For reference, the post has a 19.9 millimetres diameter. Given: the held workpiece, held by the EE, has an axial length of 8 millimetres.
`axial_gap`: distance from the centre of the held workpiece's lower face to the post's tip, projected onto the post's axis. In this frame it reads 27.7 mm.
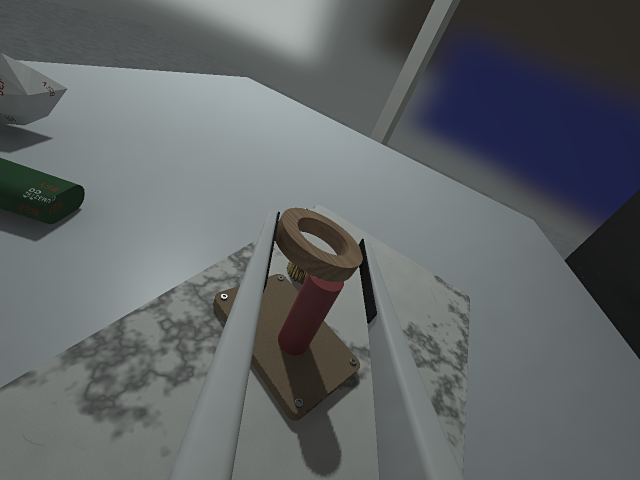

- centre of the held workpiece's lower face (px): (314, 249)
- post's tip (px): (326, 277)
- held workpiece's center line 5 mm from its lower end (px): (320, 240)
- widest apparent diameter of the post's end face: 38 px
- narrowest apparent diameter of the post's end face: 23 px
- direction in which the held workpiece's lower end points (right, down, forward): [-0.49, 0.76, 0.44]
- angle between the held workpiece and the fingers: 97°
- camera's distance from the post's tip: 16.2 cm
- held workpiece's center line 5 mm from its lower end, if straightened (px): (319, 240)
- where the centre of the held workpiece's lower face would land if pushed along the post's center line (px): (293, 294)
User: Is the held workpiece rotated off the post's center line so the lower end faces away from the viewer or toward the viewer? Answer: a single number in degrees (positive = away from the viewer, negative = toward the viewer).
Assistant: -5
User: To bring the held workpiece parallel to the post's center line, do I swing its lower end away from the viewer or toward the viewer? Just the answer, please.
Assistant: away
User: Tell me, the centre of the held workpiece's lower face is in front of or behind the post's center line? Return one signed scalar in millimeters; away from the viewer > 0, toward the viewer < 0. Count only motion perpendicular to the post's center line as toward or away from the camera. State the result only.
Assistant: -23.6
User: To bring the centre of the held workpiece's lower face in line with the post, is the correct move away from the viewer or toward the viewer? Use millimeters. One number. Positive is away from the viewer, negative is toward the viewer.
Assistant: 23.6
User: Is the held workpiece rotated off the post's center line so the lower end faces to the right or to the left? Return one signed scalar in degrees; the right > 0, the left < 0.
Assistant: -6
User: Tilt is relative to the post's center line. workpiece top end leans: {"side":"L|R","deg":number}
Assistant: {"side":"R","deg":6}
